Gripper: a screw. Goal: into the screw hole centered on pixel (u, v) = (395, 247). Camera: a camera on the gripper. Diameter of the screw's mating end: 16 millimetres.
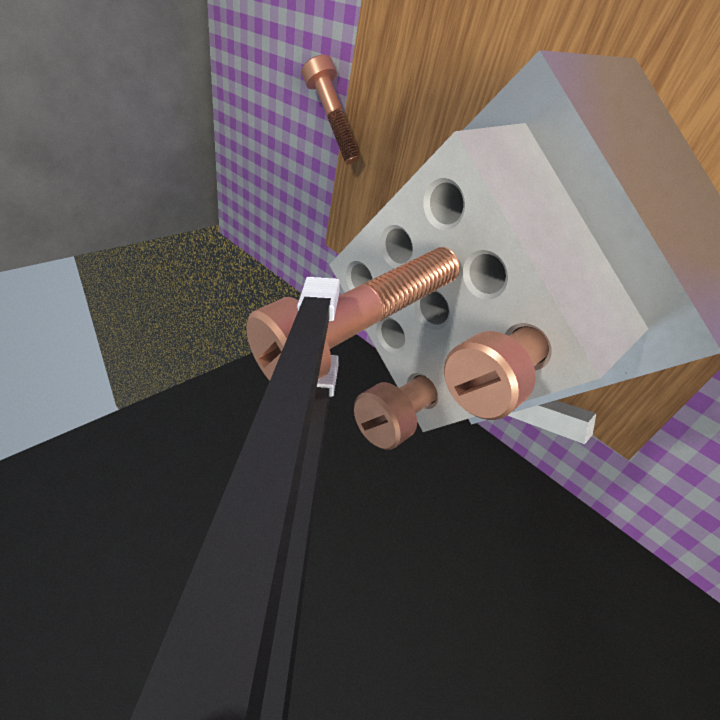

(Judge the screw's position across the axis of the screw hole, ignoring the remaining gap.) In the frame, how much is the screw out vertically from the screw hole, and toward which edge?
14.8 mm, toward the bottom edge
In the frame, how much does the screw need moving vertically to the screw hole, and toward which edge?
14.8 mm, toward the top edge
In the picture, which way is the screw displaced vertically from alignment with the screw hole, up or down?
Down
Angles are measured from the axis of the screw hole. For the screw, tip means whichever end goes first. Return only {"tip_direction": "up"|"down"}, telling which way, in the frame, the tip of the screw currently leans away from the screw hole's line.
{"tip_direction": "up"}
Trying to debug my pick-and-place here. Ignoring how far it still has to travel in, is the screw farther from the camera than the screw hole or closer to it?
Closer
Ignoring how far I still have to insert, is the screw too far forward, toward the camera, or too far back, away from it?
It's too far forward.
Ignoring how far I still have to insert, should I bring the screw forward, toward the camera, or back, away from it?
I should bring it back.
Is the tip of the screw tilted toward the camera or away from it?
toward
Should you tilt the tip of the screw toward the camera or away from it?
away
